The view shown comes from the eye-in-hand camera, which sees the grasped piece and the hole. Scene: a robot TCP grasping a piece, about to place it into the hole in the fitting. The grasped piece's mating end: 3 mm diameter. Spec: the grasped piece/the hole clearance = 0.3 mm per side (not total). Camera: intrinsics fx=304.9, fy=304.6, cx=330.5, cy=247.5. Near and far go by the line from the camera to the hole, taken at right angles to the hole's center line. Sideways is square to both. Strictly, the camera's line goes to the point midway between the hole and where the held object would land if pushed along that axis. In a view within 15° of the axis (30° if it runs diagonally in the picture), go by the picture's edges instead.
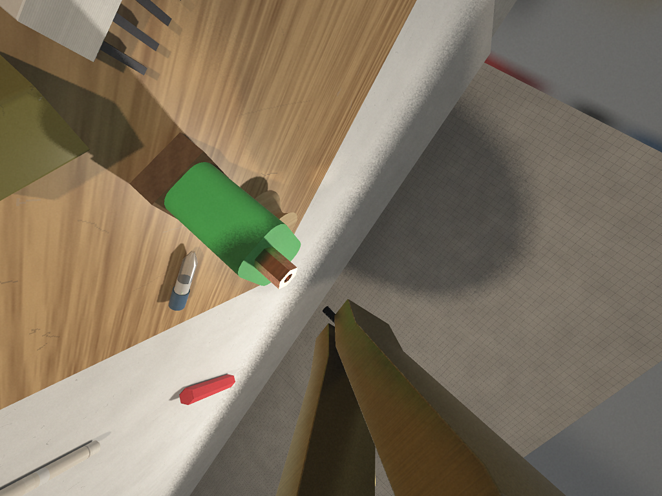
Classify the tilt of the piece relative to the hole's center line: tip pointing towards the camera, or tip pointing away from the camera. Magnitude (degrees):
Unclear from this view: somewhere between 8.0° towards and 23.0° away. I'd look again from closer, or from another side.
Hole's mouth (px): (288, 278)
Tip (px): (325, 308)
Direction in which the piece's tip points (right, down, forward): [-0.70, -0.63, 0.35]
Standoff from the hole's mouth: 17.9 mm
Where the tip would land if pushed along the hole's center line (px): (289, 277)
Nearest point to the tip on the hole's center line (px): (323, 309)
